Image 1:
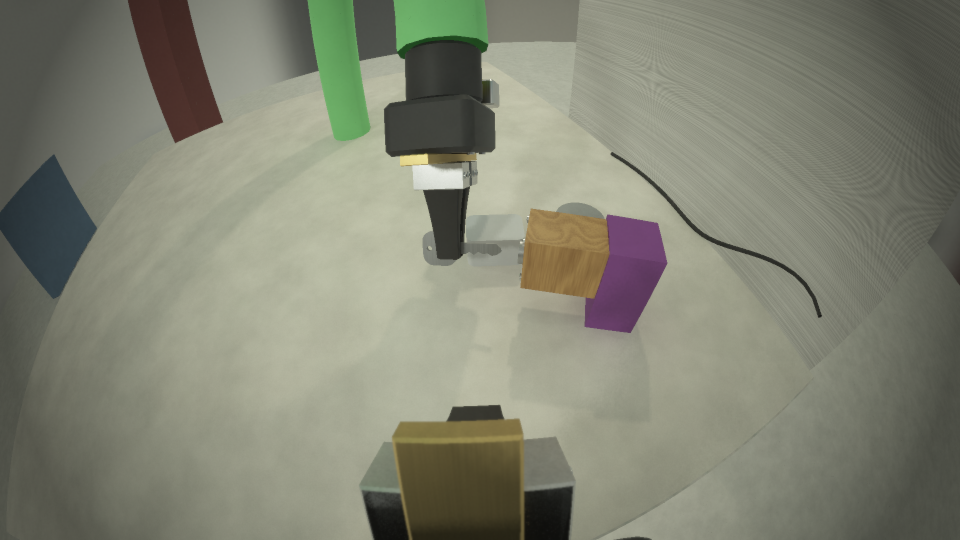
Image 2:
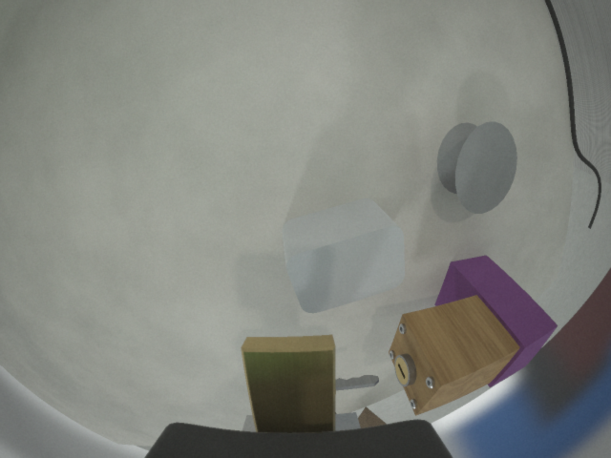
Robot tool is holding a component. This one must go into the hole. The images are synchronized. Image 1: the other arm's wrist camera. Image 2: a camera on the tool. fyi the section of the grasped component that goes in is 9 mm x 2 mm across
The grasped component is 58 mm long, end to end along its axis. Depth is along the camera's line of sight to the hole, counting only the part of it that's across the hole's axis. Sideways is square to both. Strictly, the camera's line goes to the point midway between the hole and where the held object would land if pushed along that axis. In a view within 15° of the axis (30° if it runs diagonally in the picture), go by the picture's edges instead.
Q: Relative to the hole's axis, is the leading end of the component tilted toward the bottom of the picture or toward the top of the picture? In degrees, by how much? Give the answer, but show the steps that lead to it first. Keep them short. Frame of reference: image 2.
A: Leading end at (378, 379)
10 mm back along its center line: (358, 381)
If it were straight, that would be at (359, 383)
The difference has a component of 1.7 px toward the top of the picture
At about 1.9 px/mm, that's 1.7 / 1.9 = 0.9 mm
Its rear end leans asin(0.9 / 10) = 5° that way, so its leading end points toward the bottom of the picture
So: Down, 5°

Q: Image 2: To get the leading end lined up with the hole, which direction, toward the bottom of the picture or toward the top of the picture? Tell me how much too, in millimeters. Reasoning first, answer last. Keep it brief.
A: Leading end at (378, 379), hole at (401, 371)
Gap along the axis ≈ 12.7 mm
Pushed straight in, it lands at (401, 373)
Its miss has a component of 1.9 px toward the bottom of the picture
Scale that way ≈ 1.83 px/mm
Offset = 1.9 / 1.83 = 1.0 mm
So: Up, 1.0 mm

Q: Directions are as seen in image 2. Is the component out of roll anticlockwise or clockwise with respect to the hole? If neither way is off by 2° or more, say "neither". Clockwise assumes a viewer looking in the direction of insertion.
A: Anticlockwise

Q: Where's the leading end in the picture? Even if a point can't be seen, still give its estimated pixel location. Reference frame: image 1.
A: (501, 250)

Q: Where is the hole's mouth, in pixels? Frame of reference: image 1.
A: (519, 251)

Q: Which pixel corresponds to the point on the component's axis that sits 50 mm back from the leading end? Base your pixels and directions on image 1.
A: (433, 248)

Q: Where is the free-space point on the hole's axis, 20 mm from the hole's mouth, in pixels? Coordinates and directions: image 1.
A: (491, 247)

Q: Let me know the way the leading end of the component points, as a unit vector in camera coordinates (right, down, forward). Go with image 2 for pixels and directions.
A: [1.00, -0.05, 0.00]

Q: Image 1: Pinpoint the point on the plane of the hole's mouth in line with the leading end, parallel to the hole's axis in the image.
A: (519, 252)

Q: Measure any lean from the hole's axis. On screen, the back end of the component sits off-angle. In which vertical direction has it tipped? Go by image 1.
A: Down

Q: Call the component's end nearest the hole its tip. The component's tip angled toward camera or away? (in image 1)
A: toward
